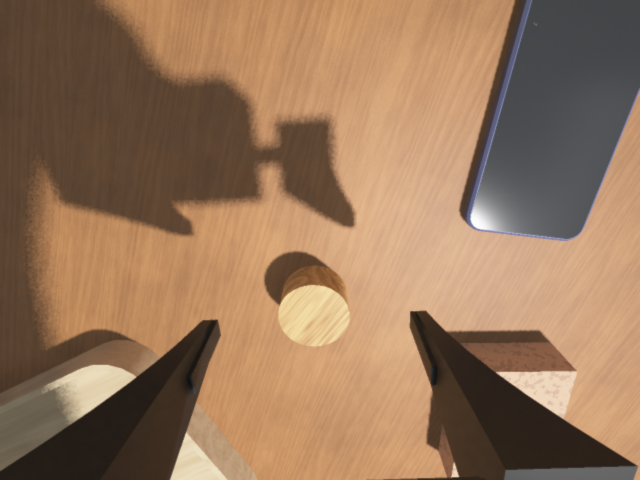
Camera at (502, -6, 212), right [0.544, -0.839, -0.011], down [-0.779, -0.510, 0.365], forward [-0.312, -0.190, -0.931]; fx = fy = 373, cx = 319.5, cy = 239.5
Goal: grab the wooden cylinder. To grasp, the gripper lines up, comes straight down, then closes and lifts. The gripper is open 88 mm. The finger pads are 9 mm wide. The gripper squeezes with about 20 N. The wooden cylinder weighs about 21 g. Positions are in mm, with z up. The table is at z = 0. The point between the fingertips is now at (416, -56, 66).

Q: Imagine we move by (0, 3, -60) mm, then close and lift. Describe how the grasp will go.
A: It slips out as the fingers close.
